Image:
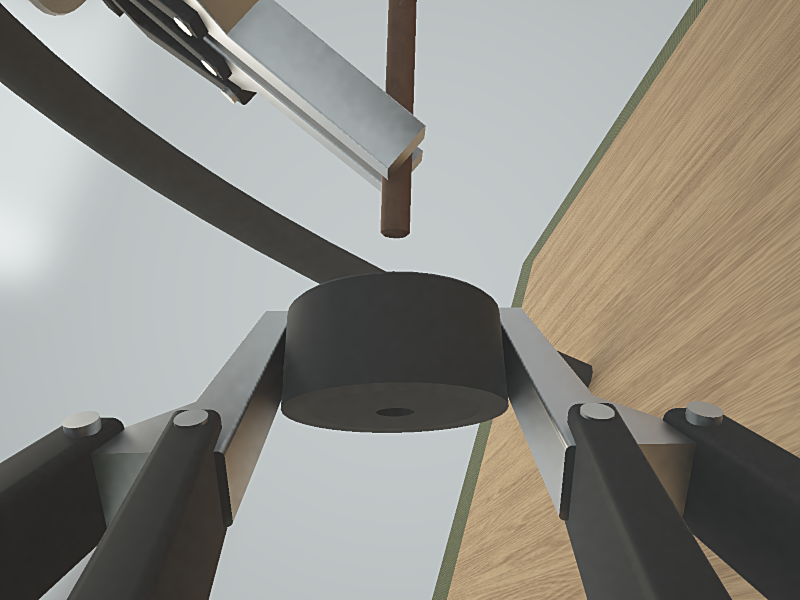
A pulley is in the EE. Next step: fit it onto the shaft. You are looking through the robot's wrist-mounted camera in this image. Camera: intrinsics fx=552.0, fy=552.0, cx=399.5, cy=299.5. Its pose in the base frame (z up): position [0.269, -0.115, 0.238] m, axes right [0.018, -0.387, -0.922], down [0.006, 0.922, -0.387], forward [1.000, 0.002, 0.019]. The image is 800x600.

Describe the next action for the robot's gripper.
Tilt the pulley's rear end 2° left and 17° away from the camera, pivoting on its leading end. Shift the pulley 3 mm toward the camera. Then guide it straight on.
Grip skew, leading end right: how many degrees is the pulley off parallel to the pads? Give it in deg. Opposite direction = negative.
0
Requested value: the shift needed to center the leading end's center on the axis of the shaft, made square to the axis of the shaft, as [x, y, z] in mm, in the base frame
[-3.3, -0.3, 0.3]
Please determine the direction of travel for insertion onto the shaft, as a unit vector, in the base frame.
[0.11, -0.93, 0.36]
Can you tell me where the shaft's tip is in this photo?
(395, 235)
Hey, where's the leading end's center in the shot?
(393, 316)
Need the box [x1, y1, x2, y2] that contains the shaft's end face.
[383, 232, 406, 238]
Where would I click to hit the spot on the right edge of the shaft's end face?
(406, 236)
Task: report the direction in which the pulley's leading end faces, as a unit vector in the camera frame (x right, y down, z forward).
[-0.02, -0.91, 0.40]
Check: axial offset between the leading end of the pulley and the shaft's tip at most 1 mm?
No
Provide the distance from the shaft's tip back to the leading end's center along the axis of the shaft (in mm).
18 mm
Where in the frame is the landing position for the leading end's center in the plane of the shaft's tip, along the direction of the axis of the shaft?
(396, 239)
